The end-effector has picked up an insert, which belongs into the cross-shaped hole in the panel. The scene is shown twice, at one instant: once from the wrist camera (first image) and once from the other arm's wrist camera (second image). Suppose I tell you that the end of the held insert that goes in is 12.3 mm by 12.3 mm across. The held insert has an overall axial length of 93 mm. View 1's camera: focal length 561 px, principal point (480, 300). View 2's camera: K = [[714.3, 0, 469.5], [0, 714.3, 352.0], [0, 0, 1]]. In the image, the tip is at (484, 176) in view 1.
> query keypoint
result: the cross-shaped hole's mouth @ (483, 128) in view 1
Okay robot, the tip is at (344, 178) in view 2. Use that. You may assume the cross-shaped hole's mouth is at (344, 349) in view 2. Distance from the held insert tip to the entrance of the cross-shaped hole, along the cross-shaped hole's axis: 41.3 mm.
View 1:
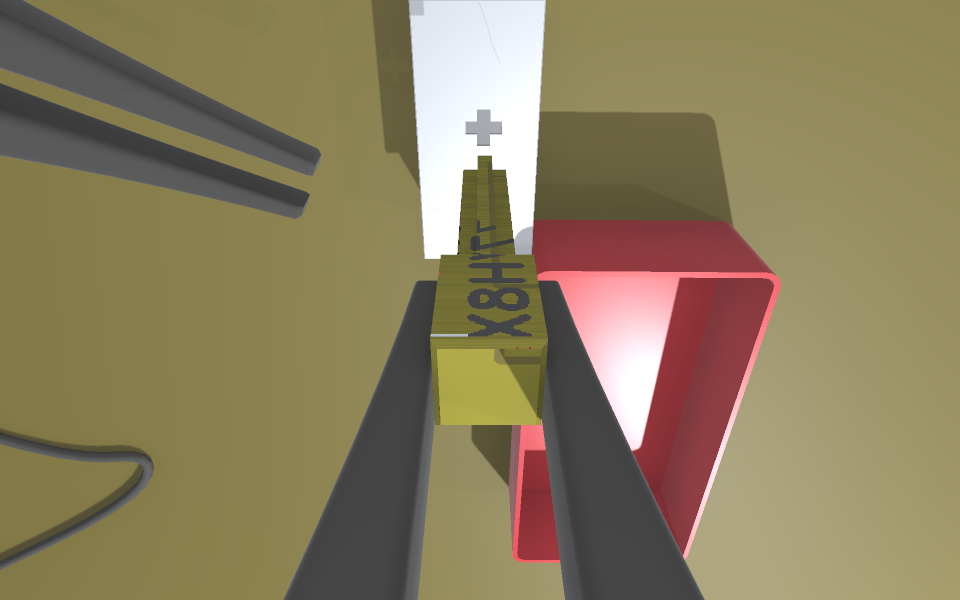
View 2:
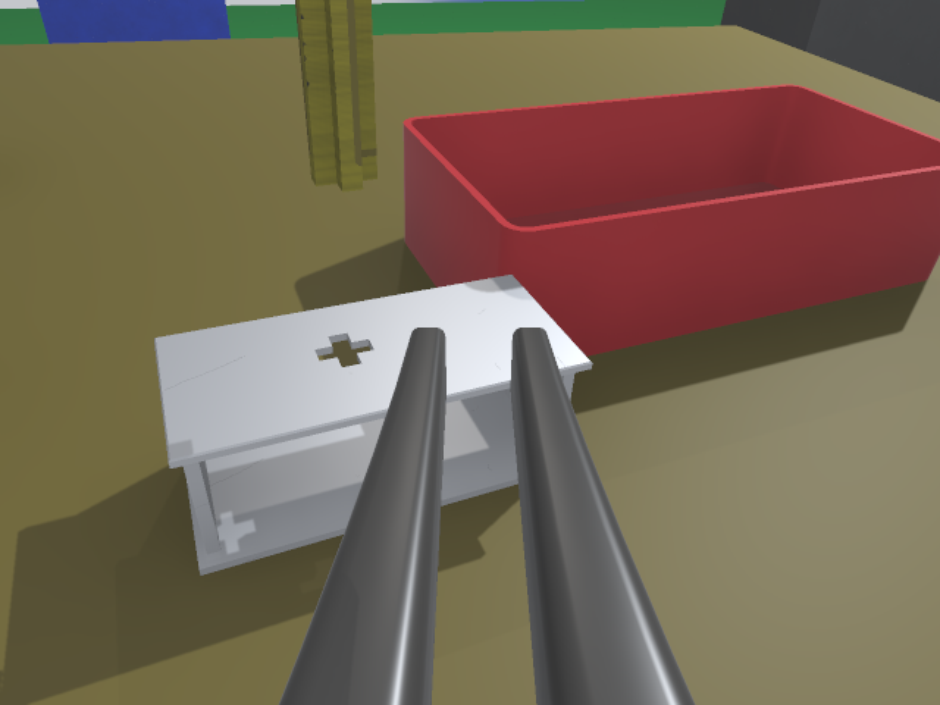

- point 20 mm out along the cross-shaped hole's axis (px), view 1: (483, 145)
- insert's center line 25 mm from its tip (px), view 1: (485, 210)
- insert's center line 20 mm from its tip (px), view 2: (337, 74)
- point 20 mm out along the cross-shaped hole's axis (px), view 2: (338, 274)
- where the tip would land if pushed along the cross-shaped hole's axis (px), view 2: (355, 347)
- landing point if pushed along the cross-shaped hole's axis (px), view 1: (483, 135)
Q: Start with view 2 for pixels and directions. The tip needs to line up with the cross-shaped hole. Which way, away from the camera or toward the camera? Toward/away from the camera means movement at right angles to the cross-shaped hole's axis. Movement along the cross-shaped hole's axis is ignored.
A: toward
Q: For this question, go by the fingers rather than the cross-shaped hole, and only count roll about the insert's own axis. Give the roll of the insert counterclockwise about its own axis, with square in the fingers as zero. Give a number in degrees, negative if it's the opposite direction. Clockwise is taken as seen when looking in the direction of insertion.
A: 0
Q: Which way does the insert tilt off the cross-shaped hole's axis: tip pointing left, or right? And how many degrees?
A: 0°
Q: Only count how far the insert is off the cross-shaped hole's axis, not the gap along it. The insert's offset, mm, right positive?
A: 2 mm
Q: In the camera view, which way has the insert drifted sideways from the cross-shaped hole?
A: To the right
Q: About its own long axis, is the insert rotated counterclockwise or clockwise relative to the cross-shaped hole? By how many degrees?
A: 0°
